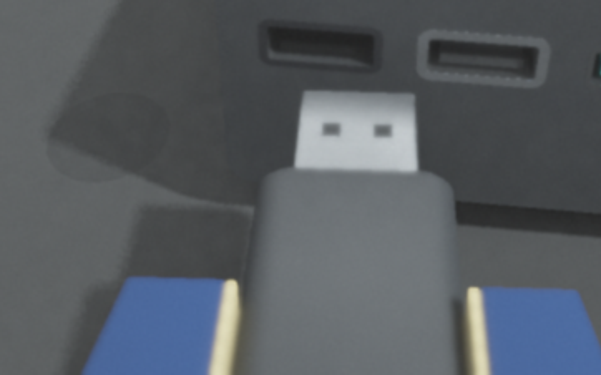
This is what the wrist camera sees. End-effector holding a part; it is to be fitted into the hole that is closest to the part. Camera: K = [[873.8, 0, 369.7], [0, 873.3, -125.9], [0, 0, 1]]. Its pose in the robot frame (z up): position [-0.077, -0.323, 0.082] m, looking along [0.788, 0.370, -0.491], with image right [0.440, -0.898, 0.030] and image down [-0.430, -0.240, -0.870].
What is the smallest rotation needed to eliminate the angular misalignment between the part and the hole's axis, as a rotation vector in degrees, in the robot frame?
[0, 0, -4]
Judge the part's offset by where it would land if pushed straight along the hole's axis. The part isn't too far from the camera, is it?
Yes, it is.
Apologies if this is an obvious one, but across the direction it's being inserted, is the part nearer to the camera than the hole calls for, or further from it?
further
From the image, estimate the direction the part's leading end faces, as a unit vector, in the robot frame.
[0.90, 0.43, 0.00]
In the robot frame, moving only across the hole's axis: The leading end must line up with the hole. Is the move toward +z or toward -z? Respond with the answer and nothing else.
+z
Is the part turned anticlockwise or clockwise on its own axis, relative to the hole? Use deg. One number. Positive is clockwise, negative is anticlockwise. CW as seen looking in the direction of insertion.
0
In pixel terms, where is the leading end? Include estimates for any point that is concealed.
(358, 106)
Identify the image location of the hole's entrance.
(320, 46)
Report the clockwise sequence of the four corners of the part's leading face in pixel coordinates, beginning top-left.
(302, 89), (414, 92), (412, 122), (303, 119)
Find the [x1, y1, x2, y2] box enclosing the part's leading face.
[302, 89, 414, 122]
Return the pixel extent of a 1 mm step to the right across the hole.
8.7
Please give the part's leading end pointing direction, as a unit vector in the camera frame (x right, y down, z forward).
[0.01, -0.49, 0.87]
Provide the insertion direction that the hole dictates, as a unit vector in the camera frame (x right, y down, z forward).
[0.08, -0.49, 0.87]
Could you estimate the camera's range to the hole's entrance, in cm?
10.3 cm
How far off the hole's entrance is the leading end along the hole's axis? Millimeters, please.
7.3 mm
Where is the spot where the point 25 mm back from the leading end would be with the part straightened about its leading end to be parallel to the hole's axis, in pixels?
(329, 319)
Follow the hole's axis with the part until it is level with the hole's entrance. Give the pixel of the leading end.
(364, 61)
